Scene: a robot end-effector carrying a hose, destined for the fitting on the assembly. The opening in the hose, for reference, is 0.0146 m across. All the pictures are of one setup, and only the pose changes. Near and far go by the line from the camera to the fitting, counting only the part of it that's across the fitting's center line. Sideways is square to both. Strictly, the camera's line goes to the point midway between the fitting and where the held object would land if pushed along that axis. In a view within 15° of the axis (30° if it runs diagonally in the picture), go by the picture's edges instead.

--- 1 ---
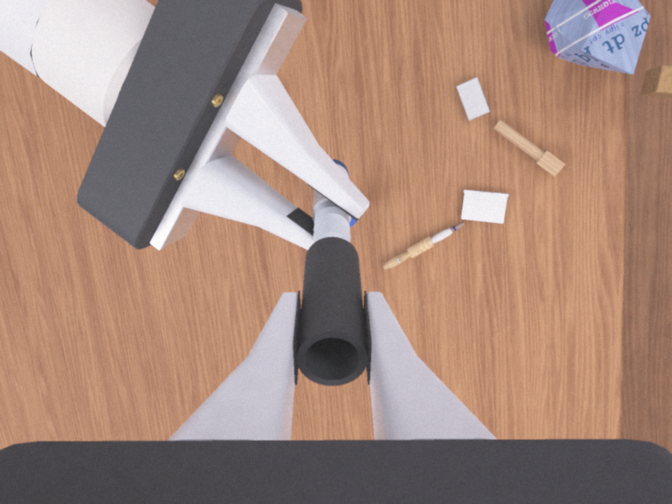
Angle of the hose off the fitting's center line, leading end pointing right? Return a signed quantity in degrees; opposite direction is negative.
0.0
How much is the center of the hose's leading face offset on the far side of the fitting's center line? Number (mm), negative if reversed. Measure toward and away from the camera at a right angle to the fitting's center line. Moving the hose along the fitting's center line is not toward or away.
0.0
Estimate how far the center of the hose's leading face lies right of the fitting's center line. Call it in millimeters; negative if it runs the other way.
0.0

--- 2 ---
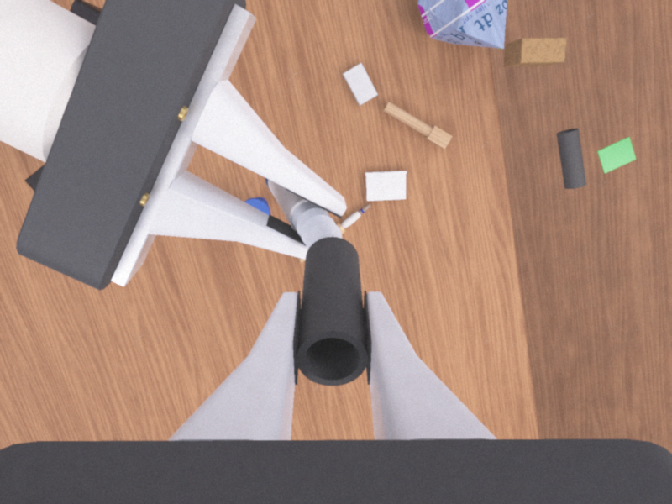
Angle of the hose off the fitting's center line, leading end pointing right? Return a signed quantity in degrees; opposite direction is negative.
15.6
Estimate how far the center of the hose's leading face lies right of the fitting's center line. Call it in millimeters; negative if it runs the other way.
-1.6

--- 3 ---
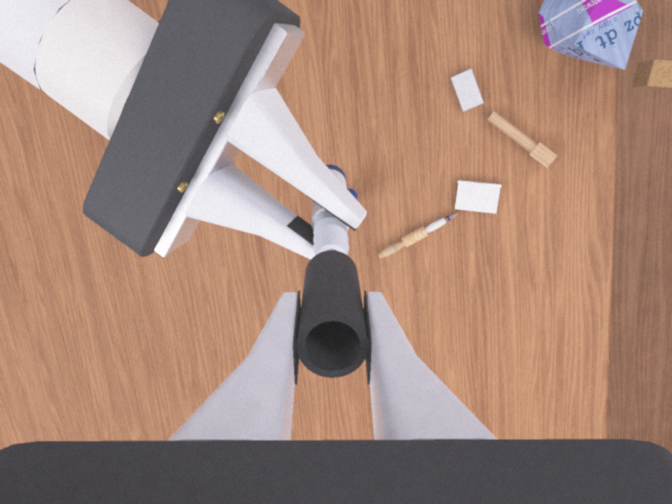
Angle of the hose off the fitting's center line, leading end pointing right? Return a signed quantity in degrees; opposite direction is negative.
0.2
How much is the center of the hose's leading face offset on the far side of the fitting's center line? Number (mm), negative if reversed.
-2.9
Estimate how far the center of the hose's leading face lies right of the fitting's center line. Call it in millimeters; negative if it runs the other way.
-0.1

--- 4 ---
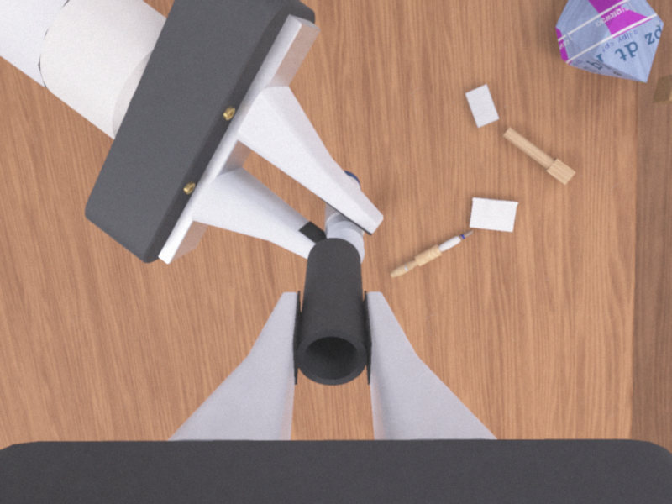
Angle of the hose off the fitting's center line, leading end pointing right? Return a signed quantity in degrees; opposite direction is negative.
0.6
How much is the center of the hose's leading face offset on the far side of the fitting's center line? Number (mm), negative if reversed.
-2.6
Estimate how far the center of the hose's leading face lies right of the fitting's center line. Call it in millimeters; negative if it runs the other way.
-4.2
